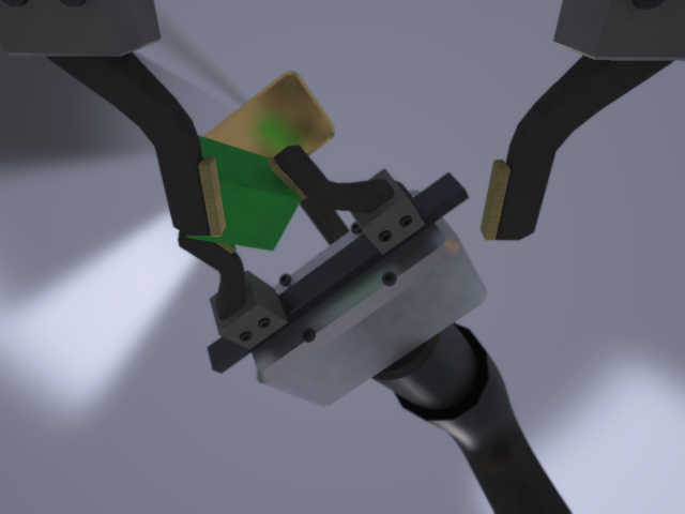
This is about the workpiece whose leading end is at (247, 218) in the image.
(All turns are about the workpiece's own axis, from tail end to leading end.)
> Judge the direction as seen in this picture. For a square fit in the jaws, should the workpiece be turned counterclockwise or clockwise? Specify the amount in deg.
25.4° clockwise
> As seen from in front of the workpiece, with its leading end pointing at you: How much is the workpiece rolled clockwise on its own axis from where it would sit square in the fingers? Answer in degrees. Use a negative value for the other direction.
-25.4
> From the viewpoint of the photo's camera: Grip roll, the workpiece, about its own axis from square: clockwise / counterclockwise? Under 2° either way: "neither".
Counterclockwise
